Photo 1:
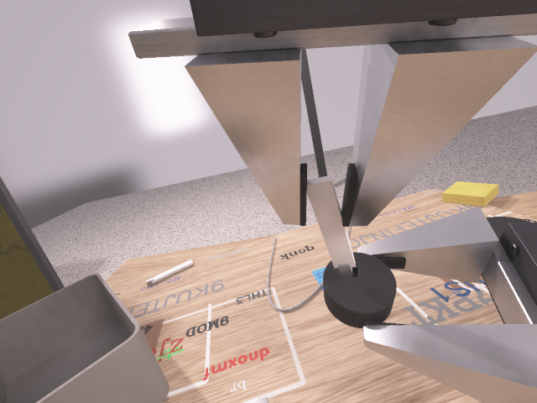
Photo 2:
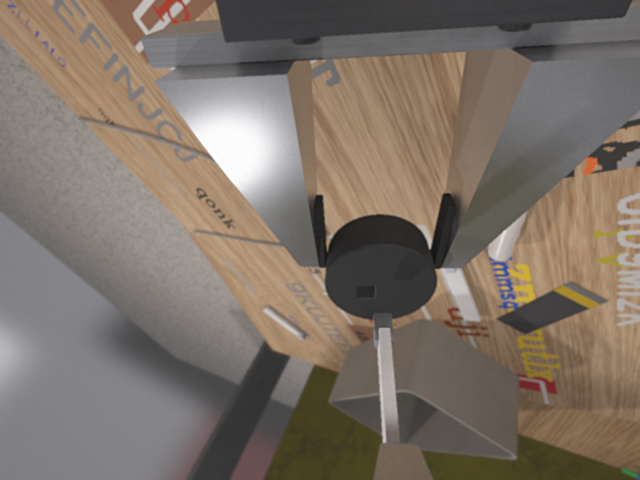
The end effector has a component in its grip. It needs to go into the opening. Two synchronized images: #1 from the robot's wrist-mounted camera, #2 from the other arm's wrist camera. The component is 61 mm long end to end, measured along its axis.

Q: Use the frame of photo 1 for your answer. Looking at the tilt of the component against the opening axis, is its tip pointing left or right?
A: right
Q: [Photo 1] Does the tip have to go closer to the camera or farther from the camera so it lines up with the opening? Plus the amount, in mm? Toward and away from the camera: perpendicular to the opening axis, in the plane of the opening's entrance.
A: farther, 5.4 mm
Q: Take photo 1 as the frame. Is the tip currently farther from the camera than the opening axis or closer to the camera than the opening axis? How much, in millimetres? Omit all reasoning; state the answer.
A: closer, 5.4 mm
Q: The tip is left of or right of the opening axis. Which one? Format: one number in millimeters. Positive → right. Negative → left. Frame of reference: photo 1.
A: -2.9
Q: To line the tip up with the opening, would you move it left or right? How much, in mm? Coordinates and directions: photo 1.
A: right, 2.9 mm
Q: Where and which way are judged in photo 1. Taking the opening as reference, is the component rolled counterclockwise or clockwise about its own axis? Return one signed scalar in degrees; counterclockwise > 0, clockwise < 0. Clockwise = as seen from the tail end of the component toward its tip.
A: 1
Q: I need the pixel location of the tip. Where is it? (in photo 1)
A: [346, 271]
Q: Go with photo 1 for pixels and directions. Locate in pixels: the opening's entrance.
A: [352, 271]
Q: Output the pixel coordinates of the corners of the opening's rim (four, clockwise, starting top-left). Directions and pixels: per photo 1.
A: [346, 266], [358, 267], [358, 277], [347, 276]
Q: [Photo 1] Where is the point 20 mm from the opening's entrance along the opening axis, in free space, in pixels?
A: [354, 248]
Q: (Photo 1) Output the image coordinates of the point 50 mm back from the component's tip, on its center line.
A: [324, 200]
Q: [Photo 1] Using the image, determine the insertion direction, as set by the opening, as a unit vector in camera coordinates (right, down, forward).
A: [0.17, 0.75, 0.64]
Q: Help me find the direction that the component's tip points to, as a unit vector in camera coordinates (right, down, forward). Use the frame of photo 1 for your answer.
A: [0.36, 0.73, 0.59]
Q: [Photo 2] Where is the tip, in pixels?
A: [382, 316]
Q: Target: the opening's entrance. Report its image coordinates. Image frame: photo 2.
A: [365, 292]
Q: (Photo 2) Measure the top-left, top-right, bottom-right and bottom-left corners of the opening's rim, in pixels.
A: [357, 286], [375, 286], [374, 298], [357, 298]
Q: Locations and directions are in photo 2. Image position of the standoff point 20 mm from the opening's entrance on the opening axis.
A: [367, 345]
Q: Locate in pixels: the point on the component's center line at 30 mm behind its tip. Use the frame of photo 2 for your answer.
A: [389, 421]
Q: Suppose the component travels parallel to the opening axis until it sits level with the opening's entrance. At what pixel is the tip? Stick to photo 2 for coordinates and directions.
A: [380, 299]
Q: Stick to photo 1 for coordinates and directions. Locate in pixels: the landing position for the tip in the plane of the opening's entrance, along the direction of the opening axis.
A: [346, 279]
